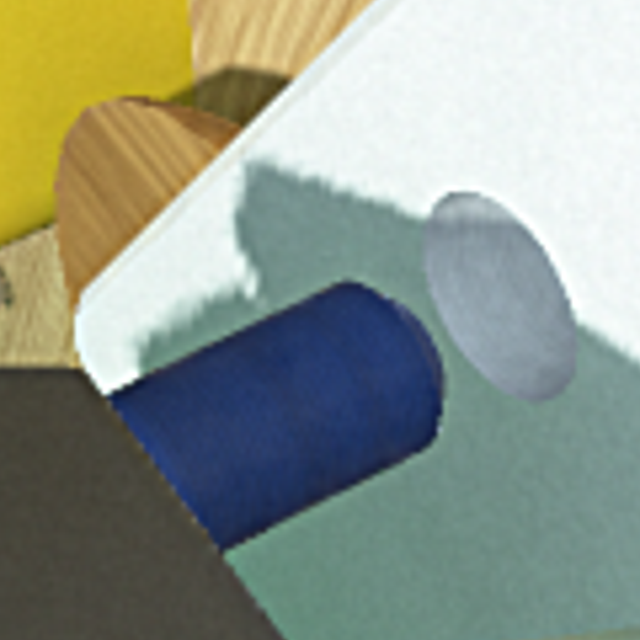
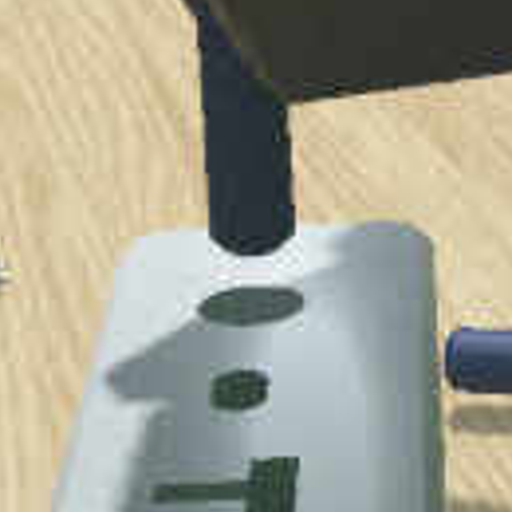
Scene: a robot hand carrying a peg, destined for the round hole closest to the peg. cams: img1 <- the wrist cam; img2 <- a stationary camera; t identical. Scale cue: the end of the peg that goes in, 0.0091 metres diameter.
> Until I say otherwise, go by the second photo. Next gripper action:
It's lined up and straight, so slide it straight in.
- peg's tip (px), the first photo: x=405, y=354
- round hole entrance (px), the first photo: x=496, y=297
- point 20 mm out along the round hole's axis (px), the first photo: x=152, y=466
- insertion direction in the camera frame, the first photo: [0.88, -0.42, 0.22]
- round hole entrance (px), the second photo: x=251, y=305
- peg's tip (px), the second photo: x=253, y=247
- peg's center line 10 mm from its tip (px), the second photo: x=248, y=156
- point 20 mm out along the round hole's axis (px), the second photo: x=240, y=123
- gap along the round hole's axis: 6.2 mm
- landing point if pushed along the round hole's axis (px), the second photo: x=257, y=302
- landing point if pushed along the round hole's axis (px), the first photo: x=508, y=303
